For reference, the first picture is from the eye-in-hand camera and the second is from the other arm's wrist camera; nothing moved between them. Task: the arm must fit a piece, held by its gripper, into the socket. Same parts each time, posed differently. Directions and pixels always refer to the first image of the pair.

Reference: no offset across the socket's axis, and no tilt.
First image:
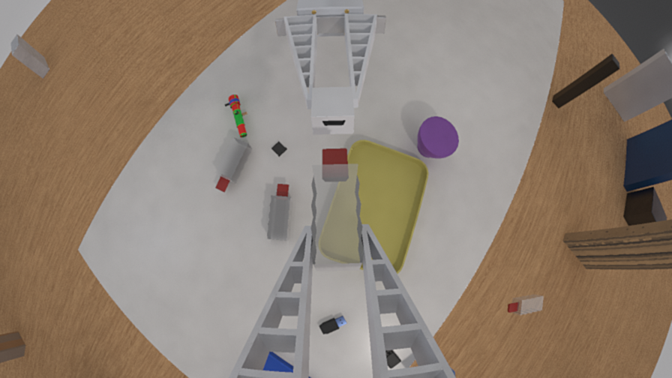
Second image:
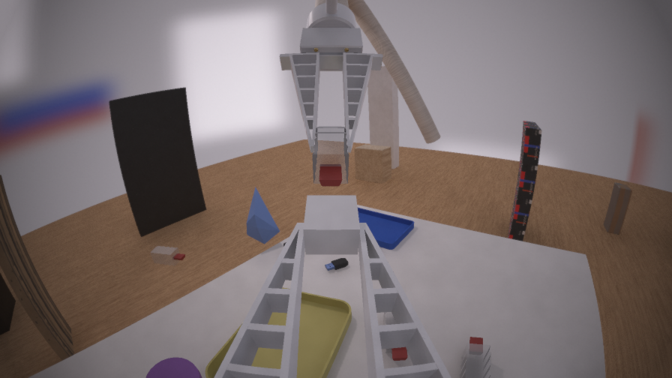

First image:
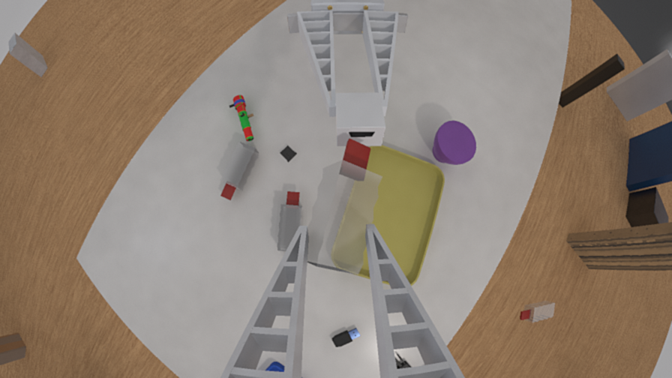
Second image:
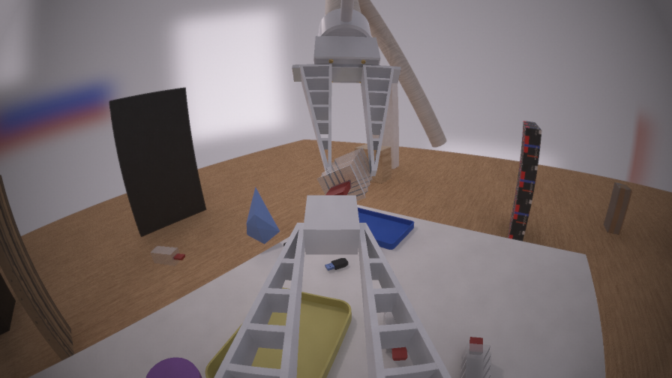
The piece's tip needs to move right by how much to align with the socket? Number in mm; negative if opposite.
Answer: +2.6

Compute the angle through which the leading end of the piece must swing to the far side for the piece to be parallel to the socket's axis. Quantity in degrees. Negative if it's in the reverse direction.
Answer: +10

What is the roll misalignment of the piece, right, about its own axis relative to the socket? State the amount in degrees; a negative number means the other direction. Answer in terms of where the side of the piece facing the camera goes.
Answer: +29

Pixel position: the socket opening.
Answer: (361, 134)

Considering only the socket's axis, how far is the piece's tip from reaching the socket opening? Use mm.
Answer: 6.7 mm

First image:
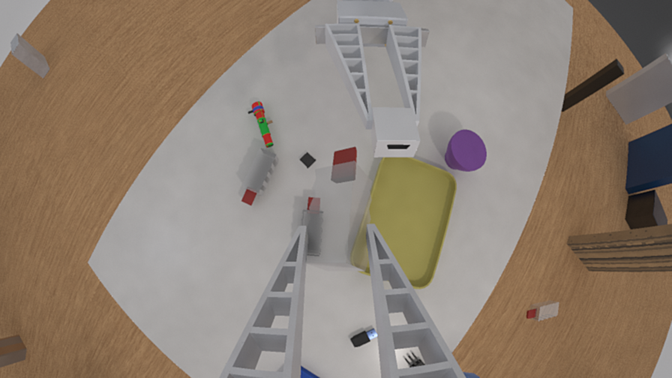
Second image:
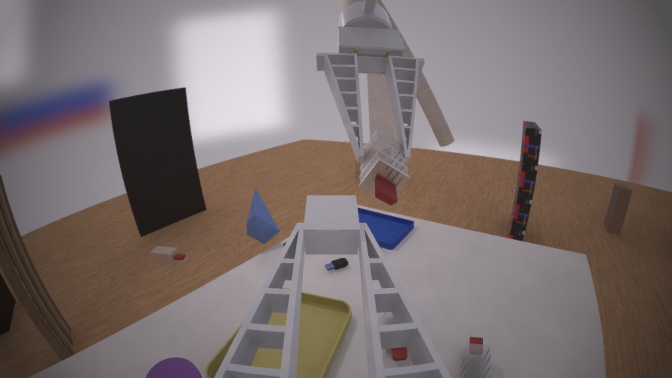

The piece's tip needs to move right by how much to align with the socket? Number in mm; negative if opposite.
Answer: +34.1

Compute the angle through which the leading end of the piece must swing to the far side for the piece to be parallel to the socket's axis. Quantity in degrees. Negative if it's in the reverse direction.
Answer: -1

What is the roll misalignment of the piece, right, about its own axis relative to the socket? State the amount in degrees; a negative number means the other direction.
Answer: -29

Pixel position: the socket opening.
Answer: (398, 146)

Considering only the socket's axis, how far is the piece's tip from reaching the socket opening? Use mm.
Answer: 3.7 mm

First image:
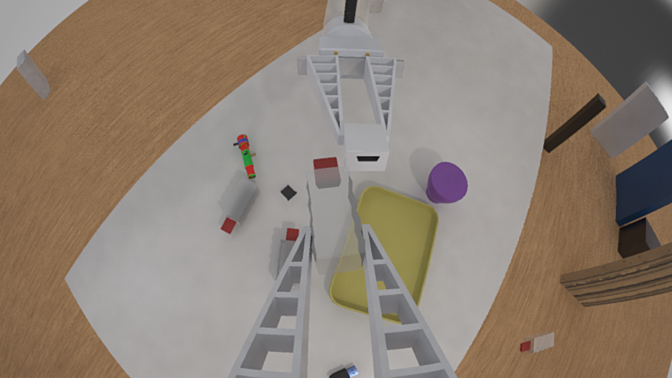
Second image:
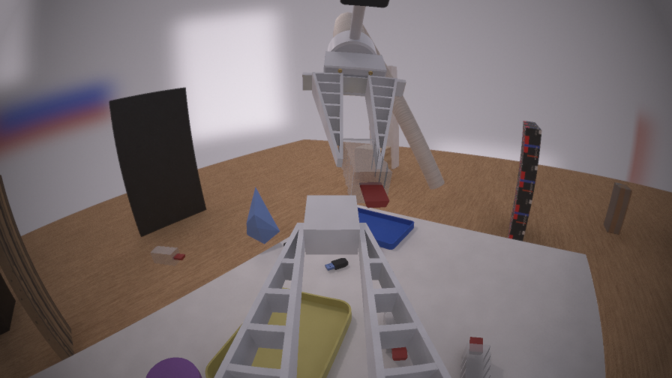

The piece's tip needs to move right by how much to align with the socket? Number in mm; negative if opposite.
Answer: +29.2

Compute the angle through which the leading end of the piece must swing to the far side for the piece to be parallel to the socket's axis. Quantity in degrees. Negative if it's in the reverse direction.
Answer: +1

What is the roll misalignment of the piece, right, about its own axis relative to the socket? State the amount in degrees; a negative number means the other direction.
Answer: -3

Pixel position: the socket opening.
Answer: (367, 158)

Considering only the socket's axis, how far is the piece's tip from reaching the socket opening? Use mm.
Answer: 0.9 mm

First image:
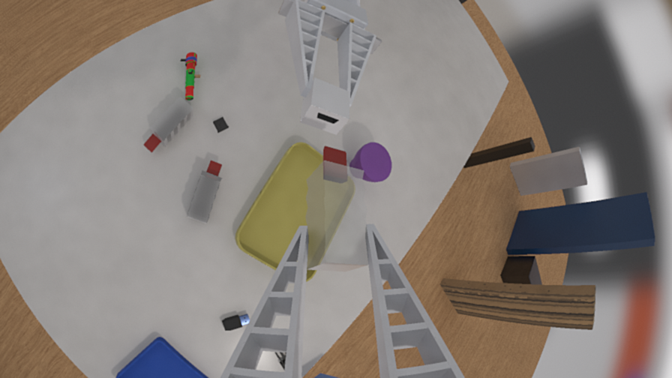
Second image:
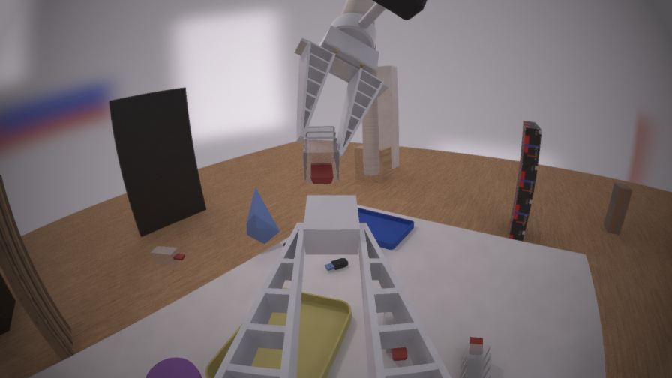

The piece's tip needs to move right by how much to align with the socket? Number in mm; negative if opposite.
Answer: -5.3

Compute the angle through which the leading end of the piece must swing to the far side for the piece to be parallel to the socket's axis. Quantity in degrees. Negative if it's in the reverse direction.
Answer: +2

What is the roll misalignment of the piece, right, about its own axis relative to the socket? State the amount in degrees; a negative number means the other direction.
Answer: 0

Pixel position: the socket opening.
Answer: (327, 118)

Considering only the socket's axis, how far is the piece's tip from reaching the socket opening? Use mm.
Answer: 25.8 mm

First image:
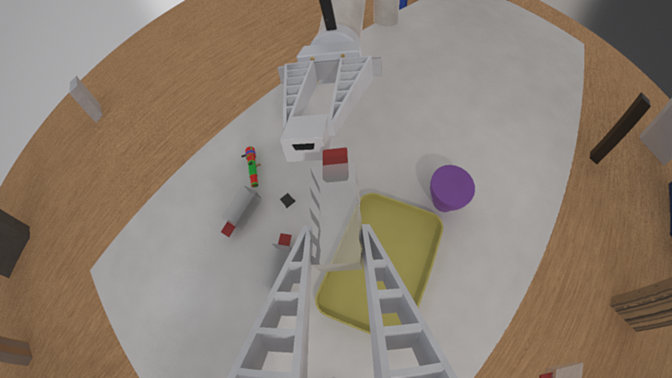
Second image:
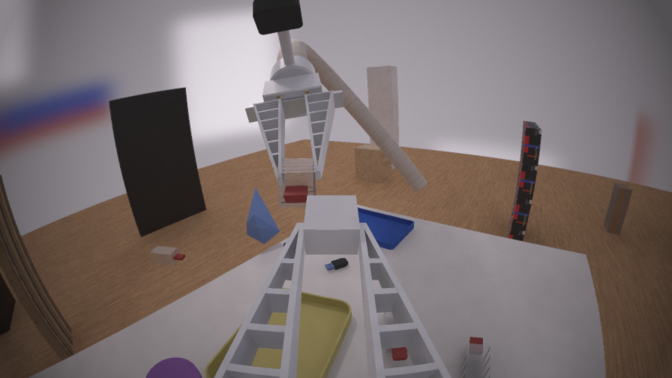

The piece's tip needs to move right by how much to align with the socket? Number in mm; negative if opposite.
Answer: -20.9

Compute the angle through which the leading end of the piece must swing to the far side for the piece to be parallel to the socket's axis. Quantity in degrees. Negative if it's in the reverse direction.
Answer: +15

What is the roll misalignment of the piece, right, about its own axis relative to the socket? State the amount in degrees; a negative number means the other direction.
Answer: -1

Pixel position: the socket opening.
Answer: (303, 146)

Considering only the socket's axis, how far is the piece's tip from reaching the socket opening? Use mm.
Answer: 5.5 mm
